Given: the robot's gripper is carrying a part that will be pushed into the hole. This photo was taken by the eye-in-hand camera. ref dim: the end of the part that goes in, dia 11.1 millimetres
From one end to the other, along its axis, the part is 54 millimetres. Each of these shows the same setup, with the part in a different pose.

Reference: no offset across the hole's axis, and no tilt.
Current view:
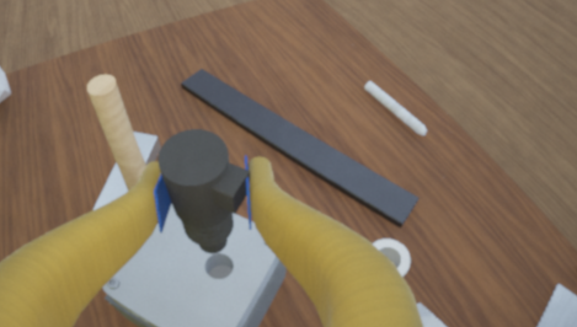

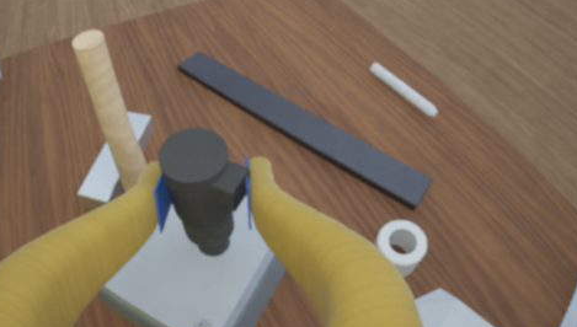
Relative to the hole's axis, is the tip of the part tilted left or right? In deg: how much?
0°
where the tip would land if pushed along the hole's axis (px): [213, 243]

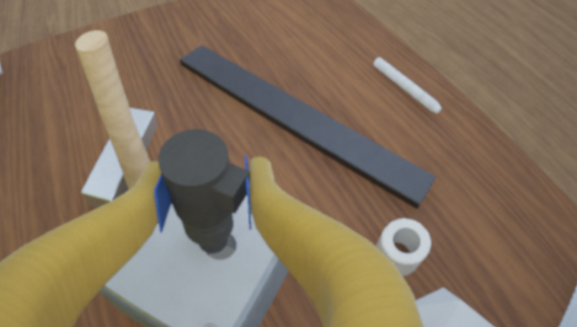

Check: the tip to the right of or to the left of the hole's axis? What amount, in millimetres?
left, 2.4 mm

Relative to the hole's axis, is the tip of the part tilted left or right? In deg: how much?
0°
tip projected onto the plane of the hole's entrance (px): [213, 242]

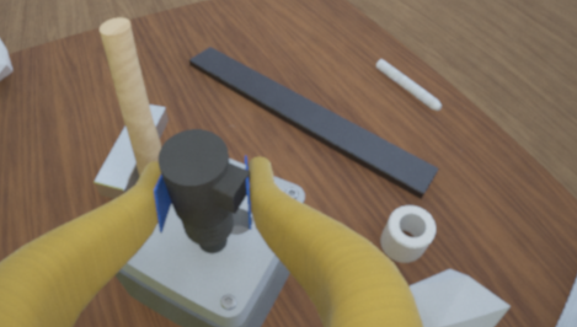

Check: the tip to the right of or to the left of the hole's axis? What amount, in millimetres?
left, 10.0 mm

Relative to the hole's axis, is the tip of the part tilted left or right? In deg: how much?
right, 1°
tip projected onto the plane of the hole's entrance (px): [212, 241]
